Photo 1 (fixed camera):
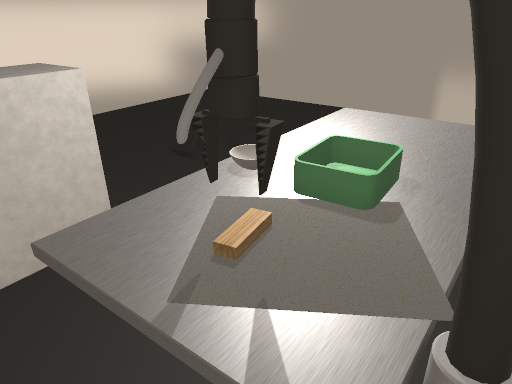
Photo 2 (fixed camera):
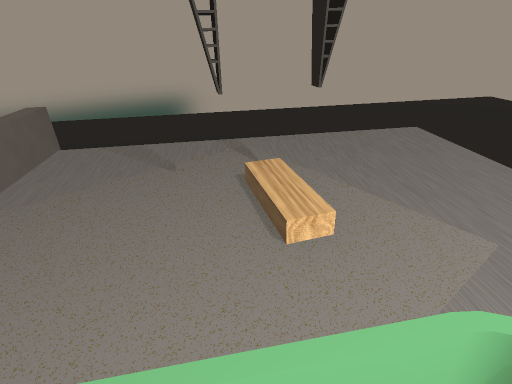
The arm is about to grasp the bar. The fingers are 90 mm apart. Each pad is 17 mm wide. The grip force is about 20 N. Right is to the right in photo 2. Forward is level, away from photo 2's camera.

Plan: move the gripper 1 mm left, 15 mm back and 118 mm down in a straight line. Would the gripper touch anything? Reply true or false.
true
